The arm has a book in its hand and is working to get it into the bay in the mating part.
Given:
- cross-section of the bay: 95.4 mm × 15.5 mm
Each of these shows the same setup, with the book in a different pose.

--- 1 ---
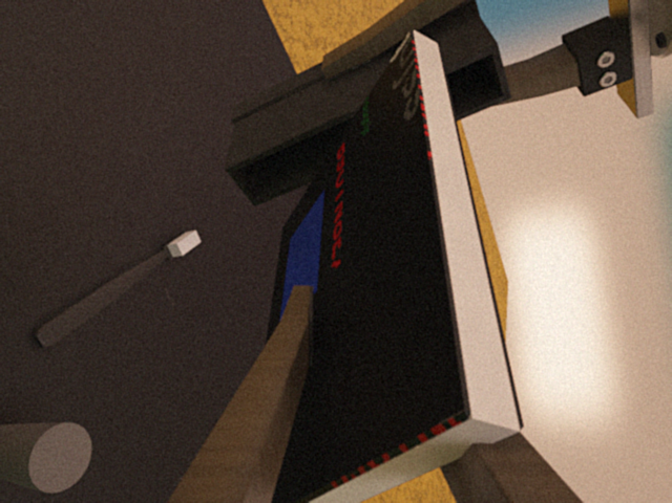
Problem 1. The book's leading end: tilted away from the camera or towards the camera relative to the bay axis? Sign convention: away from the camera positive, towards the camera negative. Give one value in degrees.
-5

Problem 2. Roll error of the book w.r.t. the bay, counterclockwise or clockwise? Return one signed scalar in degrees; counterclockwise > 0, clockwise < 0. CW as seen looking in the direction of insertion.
36

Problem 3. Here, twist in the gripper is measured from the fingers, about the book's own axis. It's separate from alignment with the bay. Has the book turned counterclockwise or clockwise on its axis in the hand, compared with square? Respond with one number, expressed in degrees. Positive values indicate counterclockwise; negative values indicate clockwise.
-26

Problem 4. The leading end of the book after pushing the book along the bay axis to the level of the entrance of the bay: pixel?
[347, 142]

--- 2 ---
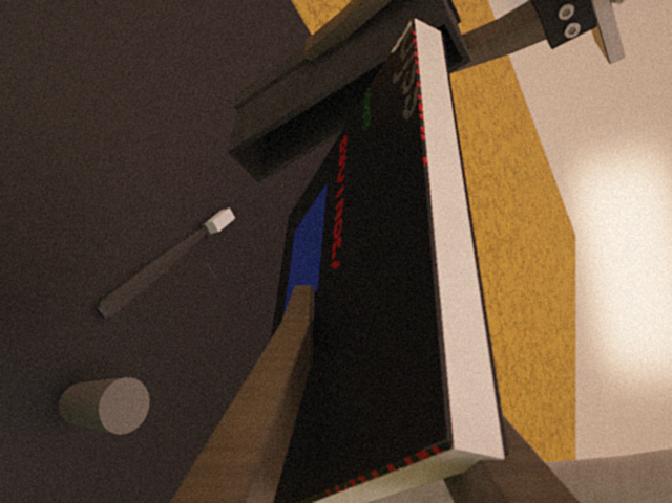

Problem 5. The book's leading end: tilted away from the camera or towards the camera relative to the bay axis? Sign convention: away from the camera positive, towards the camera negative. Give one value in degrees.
-5

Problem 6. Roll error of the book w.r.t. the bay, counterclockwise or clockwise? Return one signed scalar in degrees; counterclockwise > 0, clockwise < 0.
30

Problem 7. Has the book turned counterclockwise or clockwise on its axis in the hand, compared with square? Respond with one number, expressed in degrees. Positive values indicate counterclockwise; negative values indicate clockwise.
-24

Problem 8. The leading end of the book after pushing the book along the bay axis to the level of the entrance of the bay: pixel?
[350, 94]

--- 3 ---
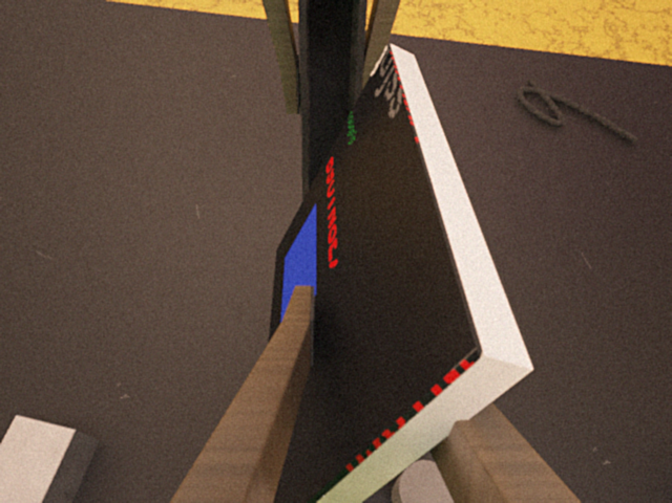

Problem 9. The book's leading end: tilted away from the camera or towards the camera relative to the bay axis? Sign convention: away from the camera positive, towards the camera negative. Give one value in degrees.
1

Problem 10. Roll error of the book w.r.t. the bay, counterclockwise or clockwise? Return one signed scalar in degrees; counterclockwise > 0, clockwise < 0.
-24

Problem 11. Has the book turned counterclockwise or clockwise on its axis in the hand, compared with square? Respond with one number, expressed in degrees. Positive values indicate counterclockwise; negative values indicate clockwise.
-24

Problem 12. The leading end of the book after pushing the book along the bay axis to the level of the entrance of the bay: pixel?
[335, 157]

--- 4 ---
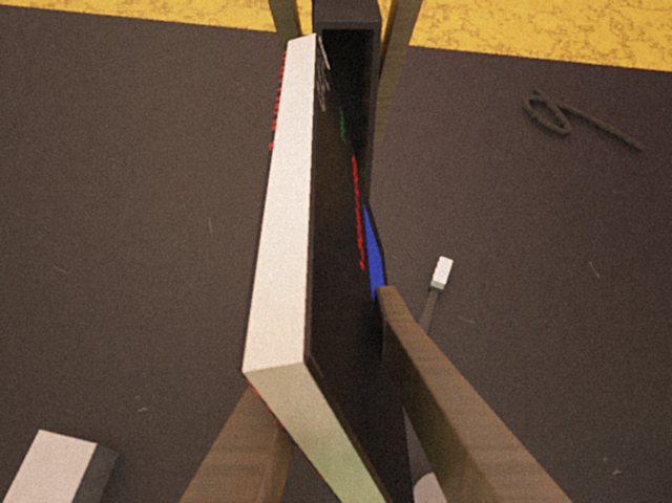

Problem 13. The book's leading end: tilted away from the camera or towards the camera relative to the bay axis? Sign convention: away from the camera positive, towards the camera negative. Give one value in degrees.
0

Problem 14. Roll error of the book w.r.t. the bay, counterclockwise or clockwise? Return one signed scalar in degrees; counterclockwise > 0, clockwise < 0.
16

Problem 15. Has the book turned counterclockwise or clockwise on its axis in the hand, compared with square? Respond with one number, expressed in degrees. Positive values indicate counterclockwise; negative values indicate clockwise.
17

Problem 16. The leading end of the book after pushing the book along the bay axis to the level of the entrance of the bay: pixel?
[342, 156]

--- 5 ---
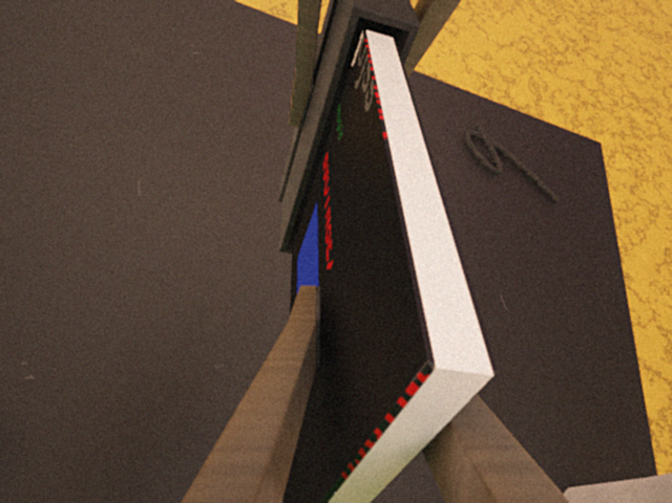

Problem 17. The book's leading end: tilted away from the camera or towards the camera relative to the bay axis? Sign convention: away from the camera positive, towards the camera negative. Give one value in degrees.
0

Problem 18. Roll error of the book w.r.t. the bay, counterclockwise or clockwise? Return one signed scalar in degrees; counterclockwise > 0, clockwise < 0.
0

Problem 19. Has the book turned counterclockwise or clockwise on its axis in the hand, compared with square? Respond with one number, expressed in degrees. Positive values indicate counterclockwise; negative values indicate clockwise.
-15

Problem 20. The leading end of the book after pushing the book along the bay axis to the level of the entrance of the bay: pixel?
[335, 159]

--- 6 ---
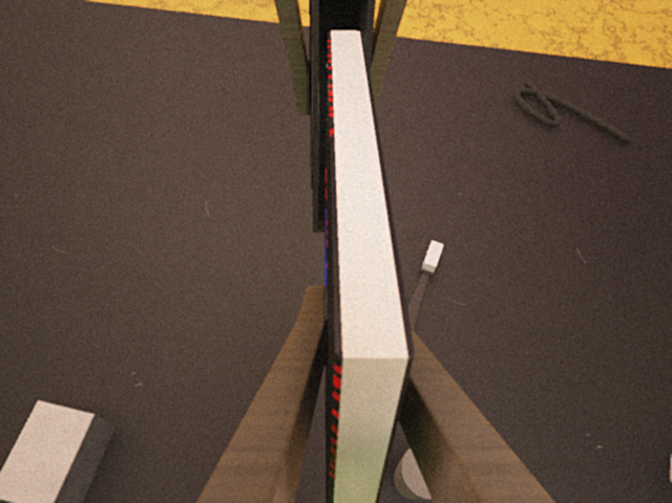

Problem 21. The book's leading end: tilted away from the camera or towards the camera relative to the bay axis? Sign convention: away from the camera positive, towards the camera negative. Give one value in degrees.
0

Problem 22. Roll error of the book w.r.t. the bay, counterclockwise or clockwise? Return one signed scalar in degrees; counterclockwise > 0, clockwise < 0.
0

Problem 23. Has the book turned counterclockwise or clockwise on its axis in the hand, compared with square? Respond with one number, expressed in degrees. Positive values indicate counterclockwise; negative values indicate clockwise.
0

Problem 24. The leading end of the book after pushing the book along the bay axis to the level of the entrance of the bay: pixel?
[338, 134]

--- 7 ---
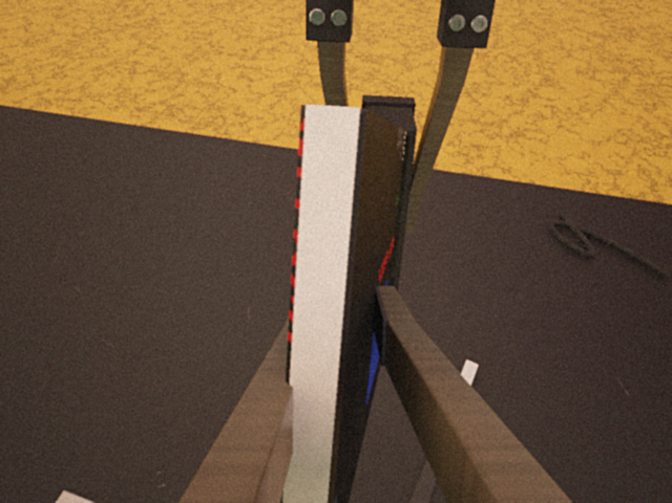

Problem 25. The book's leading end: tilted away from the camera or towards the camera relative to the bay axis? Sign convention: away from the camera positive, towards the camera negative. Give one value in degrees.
18

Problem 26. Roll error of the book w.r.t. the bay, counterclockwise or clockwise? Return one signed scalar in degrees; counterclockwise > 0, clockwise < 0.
0

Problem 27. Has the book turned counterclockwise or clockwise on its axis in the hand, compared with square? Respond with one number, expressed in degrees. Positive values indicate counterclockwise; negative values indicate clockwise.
-4

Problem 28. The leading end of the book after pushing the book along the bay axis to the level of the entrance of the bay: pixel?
[380, 229]

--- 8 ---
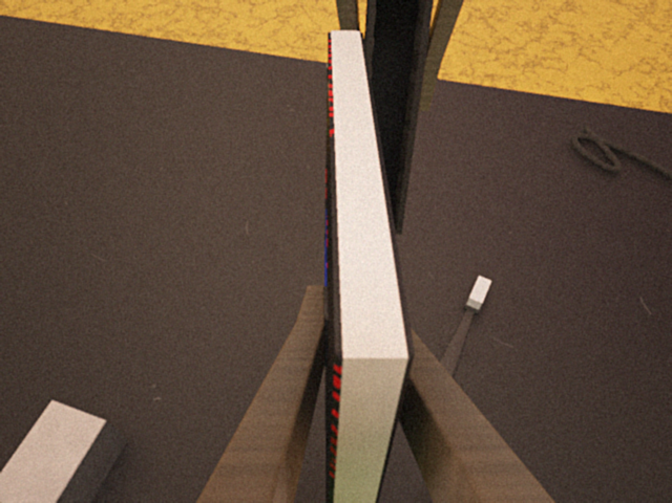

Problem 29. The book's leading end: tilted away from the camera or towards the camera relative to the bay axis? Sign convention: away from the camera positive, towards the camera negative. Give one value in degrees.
-7

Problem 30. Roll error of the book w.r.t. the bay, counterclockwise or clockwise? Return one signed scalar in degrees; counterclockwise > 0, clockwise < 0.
0

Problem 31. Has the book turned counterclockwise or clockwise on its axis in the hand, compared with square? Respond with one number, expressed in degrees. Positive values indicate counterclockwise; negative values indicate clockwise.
0

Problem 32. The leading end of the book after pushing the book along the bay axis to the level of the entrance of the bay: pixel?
[343, 146]
